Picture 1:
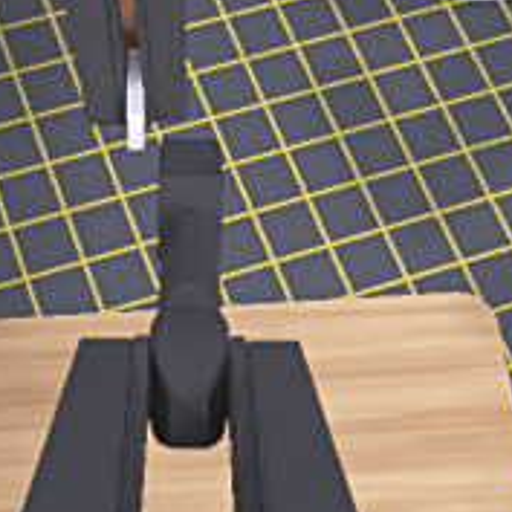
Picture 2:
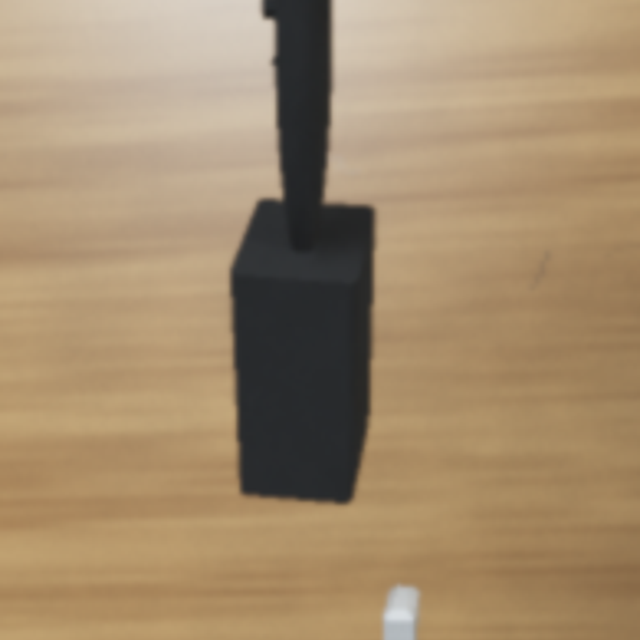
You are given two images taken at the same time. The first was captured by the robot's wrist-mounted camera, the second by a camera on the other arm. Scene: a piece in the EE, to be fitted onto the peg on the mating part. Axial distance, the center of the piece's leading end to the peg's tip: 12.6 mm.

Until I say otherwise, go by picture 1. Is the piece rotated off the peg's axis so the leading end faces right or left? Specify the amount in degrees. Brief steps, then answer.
Leading end at (189, 179)
50 mm back along its center line: (189, 296)
If it were straight, that would be at (203, 376)
The difference has a component of 11.9 px left
At about 7.45 px/mm, that's 11.9 / 7.45 = 1.6 mm
Its rear end leans asin(1.6 / 50) = 2° that way, so its leading end points right
Final answer: Right, 2°
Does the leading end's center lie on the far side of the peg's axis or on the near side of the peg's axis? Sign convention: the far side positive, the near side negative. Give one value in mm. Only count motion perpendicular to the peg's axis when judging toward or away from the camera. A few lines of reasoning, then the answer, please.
Picture 1: leading end at (189, 179), peg at (136, 134)
Picture 2: leading end at (306, 457), peg at (401, 598)
Let g be the gap along the axis, d the offset away from picture 1's camera, and s the offset to the right in picture 1
s ≈ 8.9 mm
In picture 1 it looks 7.4 mm out along the axis: 0.5 g + 0.86 d - 0.03 s = 7.4
In picture 2 it looks 12.3 mm out along the axis: 0.92 g + 0.4 d + 0.01 s = 12.3
Solving: g = 12.6 mm, d = 1.6 mm
Final answer: 1.6
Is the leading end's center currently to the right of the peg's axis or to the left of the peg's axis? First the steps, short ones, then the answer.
Leading end at (189, 179), peg at (136, 134)
Gap along the axis ≈ 12.6 mm
Pushed straight on, it lands at (187, 140)
Its miss has a component of 51.0 px right
Scale that way ≈ 5.73 px/mm
Offset = 51.0 / 5.73 = 8.9 mm
Final answer: Right
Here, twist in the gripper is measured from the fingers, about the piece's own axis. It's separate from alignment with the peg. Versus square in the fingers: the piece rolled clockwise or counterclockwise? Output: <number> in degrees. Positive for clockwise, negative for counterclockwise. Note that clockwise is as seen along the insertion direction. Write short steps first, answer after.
Across its leading end, its midline runs from (160, 179) to (219, 179)
Square in the fingers, that would run from (160, 179) to (219, 179)
So it's rolled about 0°
Final answer: 0
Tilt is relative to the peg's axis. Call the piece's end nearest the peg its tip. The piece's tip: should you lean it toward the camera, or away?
toward
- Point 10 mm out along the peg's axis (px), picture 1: (136, 165)
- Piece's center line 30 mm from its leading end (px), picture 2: (304, 113)
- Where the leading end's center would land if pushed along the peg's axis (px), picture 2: (308, 587)
